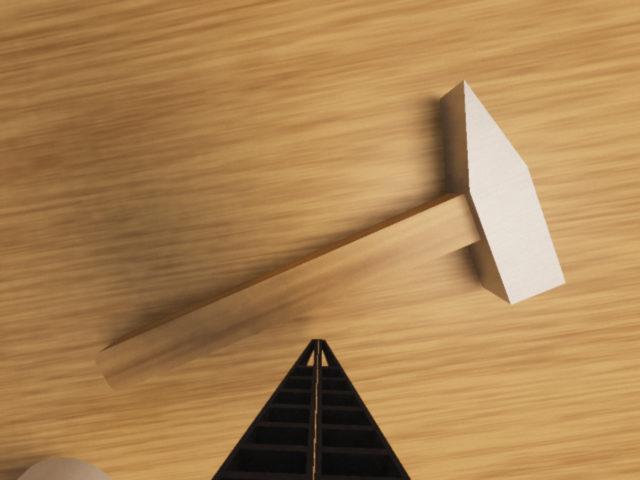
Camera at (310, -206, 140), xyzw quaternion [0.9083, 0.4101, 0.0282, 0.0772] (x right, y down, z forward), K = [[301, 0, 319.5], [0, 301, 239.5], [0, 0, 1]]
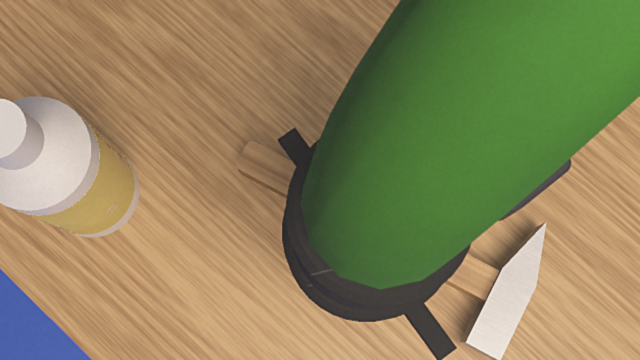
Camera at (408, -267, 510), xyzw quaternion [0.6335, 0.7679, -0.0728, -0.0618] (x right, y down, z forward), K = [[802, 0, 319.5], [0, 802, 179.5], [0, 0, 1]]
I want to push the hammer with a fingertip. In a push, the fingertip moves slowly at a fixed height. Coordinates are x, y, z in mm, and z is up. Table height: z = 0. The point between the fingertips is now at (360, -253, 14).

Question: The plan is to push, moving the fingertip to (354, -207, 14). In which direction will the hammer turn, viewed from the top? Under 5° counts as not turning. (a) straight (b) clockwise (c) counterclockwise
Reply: b
